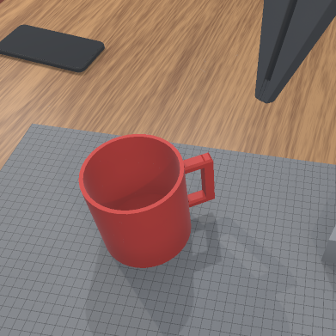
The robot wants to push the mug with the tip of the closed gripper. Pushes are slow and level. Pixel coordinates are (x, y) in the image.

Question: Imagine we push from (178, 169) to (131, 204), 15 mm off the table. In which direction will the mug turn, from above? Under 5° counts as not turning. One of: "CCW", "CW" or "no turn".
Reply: CCW
